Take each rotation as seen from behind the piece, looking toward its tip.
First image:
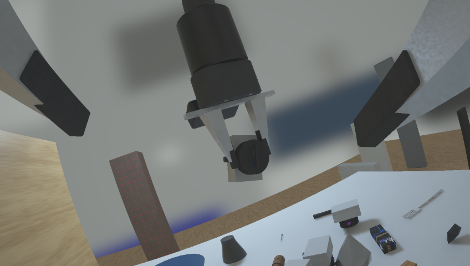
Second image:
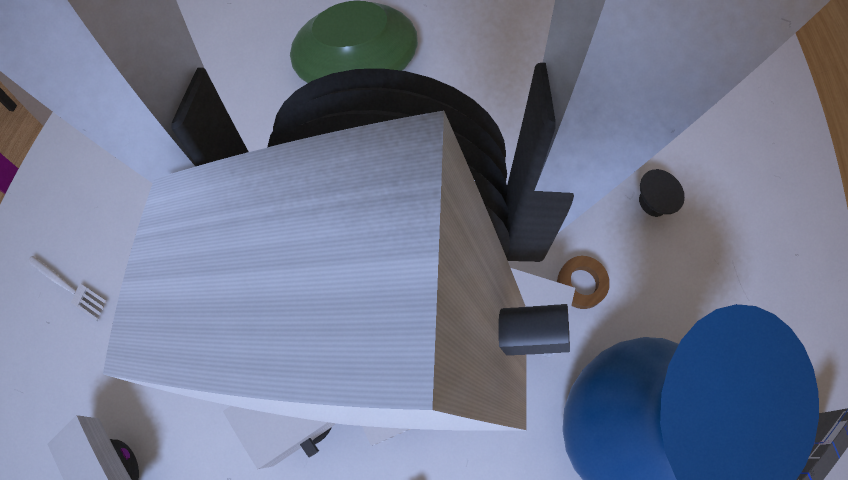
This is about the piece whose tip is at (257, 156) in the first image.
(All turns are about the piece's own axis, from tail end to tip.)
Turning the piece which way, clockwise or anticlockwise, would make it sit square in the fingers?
clockwise
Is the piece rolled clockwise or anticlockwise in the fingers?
anticlockwise
